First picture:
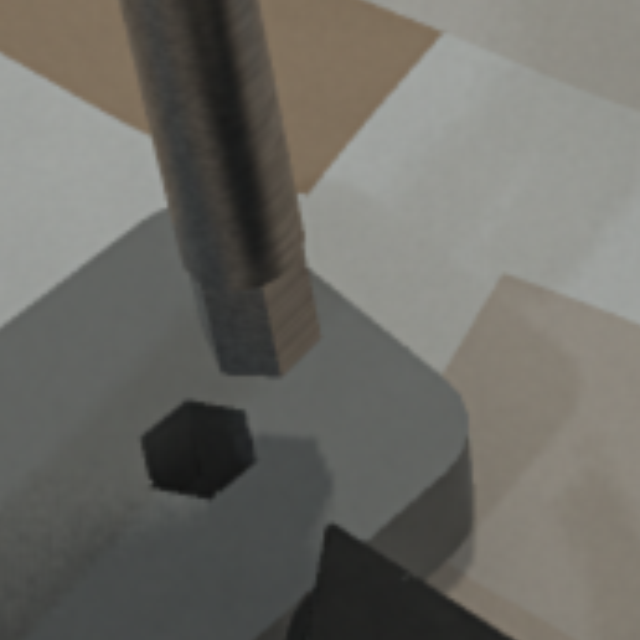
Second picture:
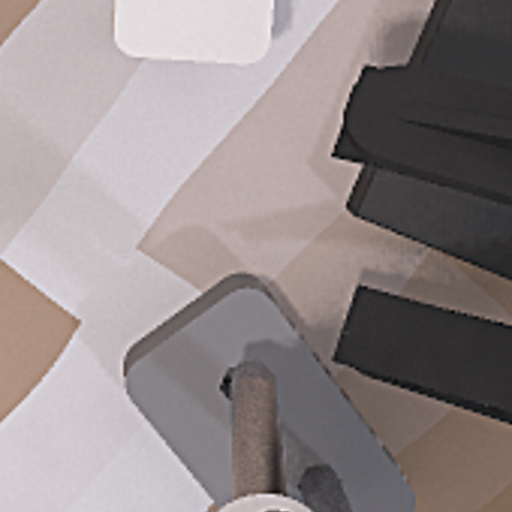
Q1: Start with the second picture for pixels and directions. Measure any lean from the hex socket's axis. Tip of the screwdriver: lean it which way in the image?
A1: Left
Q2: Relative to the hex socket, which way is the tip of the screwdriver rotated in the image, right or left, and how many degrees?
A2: Right, 5.1 degrees
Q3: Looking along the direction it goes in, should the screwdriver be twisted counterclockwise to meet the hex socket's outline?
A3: No.
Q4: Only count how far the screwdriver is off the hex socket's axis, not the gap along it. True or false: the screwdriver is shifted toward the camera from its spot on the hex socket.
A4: True
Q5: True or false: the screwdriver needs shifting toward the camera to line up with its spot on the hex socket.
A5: False
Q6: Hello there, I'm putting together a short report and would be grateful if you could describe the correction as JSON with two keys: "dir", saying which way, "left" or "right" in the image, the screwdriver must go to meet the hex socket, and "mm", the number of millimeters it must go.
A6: {"dir": "left", "mm": 2.2}
